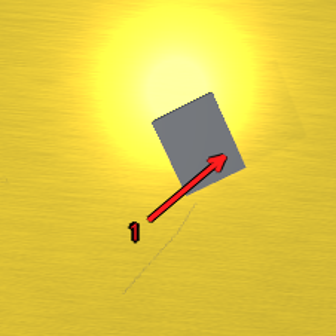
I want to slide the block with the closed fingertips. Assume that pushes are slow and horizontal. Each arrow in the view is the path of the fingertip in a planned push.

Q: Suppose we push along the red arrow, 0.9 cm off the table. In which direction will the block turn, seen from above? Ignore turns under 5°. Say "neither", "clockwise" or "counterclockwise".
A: counterclockwise
